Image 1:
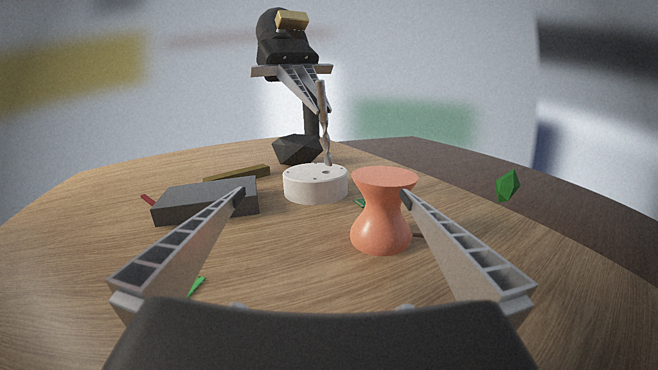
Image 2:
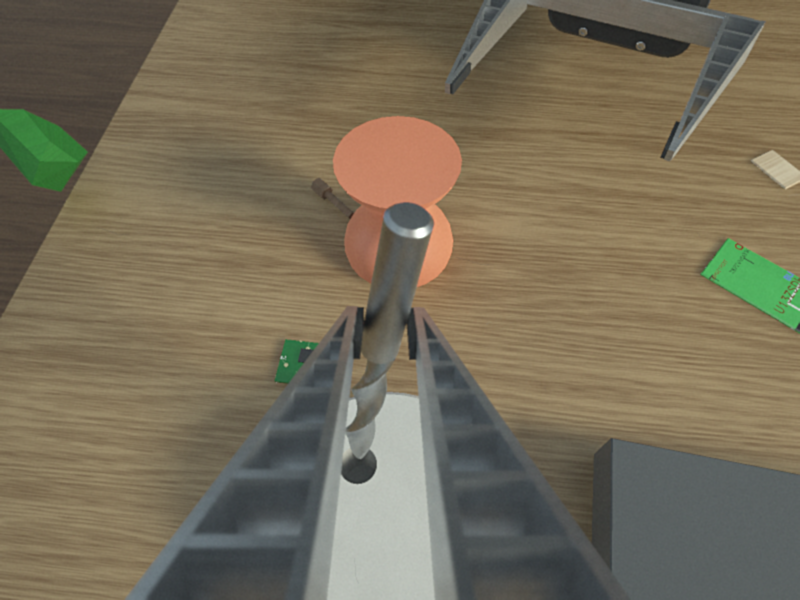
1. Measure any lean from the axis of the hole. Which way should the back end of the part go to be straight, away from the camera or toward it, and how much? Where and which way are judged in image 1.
Away from the camera, 12 degrees.
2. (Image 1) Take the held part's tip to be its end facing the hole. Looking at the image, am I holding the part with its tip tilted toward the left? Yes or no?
No
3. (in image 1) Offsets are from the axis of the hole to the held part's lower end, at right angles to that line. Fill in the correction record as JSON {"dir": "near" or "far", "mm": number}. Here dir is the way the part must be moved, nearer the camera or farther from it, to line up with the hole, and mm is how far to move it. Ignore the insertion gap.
{"dir": "far", "mm": 4}
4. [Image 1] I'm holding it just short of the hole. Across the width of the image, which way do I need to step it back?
To the left.
